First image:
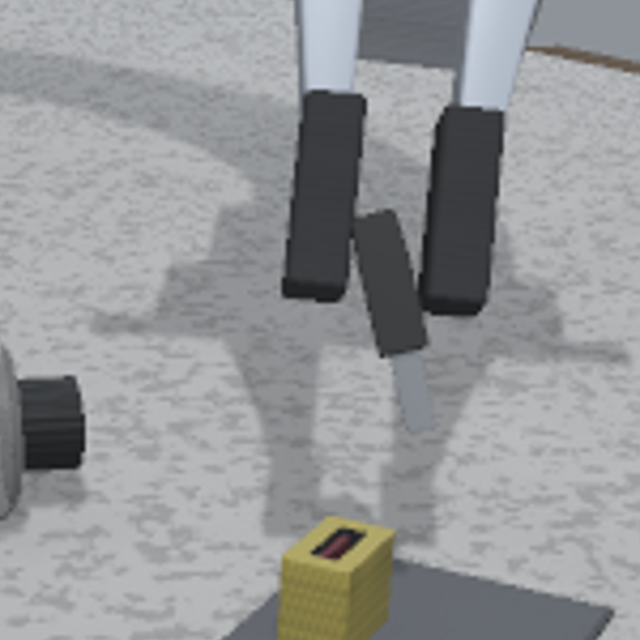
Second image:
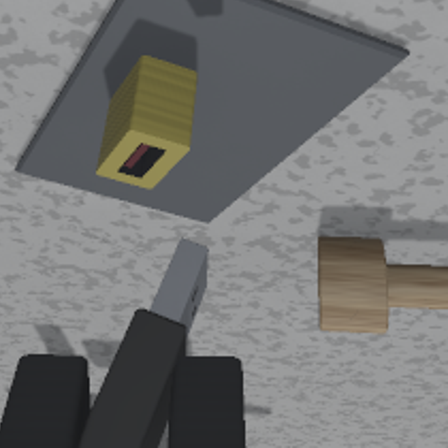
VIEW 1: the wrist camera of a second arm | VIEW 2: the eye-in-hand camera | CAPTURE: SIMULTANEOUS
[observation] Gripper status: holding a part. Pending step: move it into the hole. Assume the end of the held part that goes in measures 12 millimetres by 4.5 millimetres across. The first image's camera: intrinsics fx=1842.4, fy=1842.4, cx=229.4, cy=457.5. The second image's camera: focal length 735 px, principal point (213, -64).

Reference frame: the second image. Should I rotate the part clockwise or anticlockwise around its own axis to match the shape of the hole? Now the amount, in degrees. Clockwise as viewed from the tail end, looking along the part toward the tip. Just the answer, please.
clockwise, 25°
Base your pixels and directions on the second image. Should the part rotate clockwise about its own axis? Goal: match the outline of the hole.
yes
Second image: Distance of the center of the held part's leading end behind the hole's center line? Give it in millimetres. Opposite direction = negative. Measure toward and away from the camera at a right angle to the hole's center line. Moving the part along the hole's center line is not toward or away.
-5.5
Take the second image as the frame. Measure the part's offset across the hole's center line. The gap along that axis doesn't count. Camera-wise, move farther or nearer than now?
Farther
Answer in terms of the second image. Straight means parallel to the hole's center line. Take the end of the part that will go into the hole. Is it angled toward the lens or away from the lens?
Away from the lens
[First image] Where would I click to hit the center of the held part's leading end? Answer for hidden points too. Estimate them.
(419, 422)
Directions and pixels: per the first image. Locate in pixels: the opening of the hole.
(339, 543)
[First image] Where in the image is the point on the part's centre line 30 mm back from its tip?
(375, 226)
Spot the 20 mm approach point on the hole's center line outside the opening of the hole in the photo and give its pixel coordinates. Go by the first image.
(347, 418)
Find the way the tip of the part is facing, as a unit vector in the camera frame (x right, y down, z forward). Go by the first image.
[0.24, 0.95, 0.20]
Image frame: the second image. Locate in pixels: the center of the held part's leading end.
(194, 262)
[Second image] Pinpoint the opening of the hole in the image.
(141, 161)
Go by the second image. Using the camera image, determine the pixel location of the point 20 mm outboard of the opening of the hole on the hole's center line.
(123, 279)
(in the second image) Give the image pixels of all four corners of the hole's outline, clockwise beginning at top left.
(140, 142), (167, 150), (141, 178), (116, 171)
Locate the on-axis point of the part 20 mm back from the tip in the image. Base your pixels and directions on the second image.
(139, 397)
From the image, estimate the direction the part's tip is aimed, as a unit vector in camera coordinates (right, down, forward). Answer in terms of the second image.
[0.35, -0.56, 0.75]
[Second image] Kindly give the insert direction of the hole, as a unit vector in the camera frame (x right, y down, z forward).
[0.07, -0.71, 0.70]
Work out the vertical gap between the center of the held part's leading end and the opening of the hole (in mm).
18.3 mm
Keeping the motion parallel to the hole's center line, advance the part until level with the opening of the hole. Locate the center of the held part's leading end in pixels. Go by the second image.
(204, 153)
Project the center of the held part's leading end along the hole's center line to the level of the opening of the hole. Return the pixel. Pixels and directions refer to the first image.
(410, 535)
